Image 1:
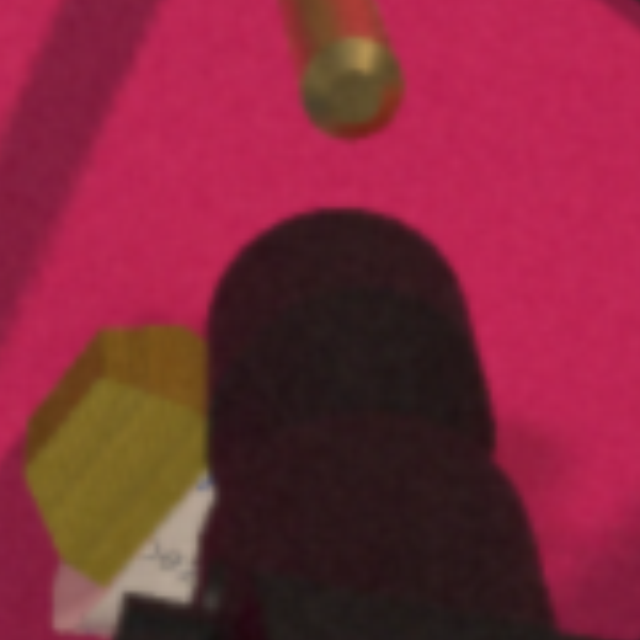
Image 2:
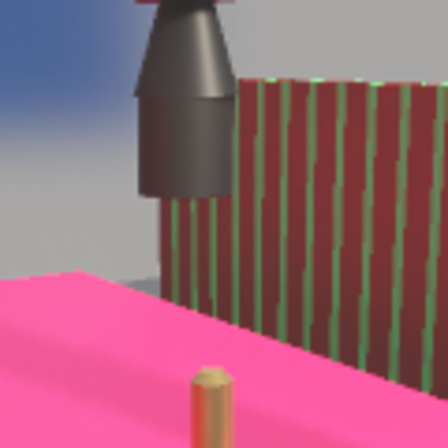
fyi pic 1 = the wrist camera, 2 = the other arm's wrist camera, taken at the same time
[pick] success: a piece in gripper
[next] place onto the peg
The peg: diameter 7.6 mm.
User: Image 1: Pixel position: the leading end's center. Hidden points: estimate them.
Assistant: (336, 332)

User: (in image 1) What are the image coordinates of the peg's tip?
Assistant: (354, 97)

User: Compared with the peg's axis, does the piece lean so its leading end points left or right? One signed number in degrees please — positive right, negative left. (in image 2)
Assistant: -1

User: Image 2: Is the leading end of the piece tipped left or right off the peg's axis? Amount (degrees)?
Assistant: left, 1 degree

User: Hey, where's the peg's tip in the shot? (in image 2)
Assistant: (211, 370)

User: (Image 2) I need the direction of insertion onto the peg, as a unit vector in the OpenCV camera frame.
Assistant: [0.03, 0.95, 0.30]

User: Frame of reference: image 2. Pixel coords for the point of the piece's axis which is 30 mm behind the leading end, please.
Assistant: (186, 13)

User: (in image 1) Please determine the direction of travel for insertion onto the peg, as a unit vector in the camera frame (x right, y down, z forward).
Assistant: [0.00, -0.51, 0.86]

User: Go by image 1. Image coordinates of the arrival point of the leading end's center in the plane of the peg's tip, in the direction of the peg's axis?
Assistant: (302, 177)

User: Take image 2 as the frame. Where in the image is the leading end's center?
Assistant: (185, 194)

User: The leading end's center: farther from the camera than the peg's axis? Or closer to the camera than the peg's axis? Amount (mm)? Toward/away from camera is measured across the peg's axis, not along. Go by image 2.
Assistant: farther, 5.4 mm

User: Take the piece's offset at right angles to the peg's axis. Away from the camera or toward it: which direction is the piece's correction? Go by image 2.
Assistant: Toward the camera.

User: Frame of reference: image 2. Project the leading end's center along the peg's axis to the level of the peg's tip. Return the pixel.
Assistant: (187, 362)

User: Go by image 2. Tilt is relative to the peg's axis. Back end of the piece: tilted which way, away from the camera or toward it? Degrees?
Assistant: Away from the camera, 2°

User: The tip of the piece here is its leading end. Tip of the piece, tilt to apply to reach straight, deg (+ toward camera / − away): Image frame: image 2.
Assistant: -2°

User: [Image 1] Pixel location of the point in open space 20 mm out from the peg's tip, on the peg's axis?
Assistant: (382, 186)
